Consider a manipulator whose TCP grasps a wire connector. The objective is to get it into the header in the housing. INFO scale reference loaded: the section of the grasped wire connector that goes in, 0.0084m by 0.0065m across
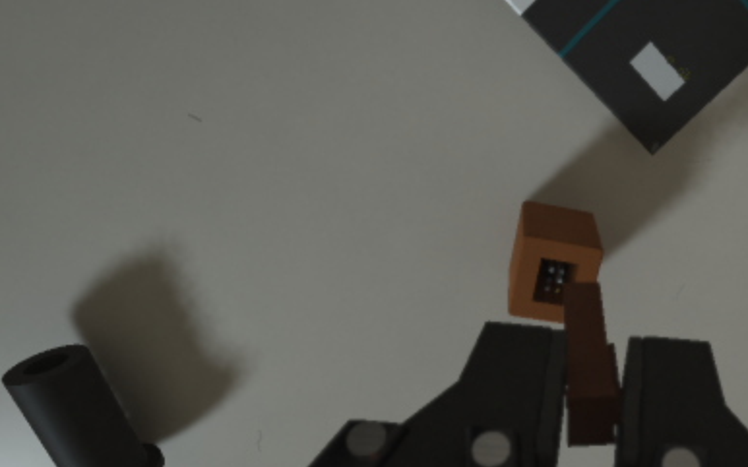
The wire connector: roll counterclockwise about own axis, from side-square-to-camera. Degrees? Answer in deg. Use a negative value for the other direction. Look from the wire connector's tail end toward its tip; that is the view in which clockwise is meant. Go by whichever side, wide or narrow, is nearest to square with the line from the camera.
-4
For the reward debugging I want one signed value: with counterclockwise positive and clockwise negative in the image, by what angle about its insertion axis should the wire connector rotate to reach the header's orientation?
-14°
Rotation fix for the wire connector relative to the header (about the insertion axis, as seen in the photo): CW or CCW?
CW
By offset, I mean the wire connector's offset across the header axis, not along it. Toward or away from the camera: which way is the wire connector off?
Away from the camera
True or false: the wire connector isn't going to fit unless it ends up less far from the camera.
True
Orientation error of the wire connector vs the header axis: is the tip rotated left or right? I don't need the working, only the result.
Right
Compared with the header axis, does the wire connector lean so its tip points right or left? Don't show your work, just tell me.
Right
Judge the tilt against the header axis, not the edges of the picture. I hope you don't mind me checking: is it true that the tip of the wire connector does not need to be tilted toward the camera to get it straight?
Yes
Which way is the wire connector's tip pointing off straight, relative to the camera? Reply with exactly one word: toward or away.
toward
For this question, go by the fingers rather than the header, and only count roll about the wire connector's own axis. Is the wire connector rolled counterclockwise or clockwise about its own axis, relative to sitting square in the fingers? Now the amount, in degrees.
Counterclockwise, 4 deg
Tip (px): [581, 300]
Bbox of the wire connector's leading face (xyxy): [562, 280, 599, 320]
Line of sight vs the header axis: 27 deg
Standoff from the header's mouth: 6.5 mm
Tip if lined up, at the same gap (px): [557, 299]
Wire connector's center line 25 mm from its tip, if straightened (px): [595, 380]
